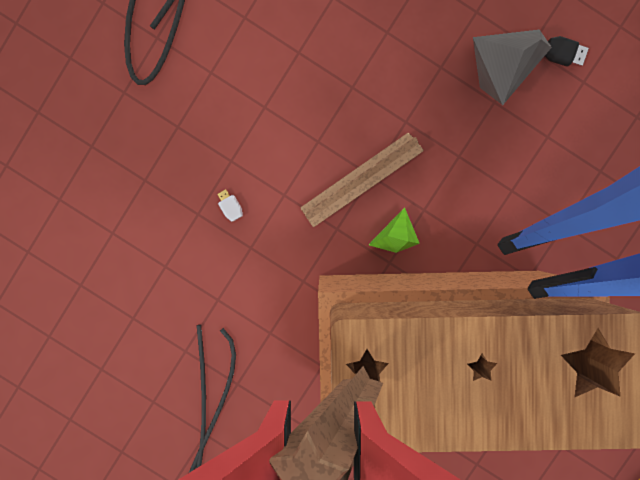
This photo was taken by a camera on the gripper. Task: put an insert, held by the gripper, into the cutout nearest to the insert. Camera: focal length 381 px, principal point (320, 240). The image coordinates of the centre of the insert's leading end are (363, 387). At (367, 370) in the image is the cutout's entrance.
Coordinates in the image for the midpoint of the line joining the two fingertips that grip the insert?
(322, 438)
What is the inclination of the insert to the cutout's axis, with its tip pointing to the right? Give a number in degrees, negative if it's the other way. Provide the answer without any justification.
9
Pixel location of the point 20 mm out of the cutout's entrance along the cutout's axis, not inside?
(372, 387)
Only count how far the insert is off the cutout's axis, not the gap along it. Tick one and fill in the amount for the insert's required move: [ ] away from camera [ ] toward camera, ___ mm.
Toward camera, 3 mm
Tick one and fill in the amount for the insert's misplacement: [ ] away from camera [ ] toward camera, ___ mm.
Away from camera, 3 mm
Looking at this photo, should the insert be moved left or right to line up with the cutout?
It should be moved right.
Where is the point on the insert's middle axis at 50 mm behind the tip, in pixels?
(345, 415)
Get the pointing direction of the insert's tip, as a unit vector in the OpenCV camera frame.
[0.23, 0.17, 0.96]
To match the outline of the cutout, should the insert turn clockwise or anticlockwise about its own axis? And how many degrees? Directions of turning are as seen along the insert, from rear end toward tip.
Anticlockwise, 2°
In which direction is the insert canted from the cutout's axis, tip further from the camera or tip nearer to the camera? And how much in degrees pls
Further, 15°
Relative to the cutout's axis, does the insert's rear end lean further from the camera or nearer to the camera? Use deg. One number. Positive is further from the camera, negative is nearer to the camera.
-15
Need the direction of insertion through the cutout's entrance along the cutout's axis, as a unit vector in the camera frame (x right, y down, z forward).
[0.01, -0.04, 1.00]
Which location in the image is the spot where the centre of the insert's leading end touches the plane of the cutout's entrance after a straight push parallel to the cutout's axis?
(360, 378)
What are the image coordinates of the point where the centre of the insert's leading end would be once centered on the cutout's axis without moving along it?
(370, 380)
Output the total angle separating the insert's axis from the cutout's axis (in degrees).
18°
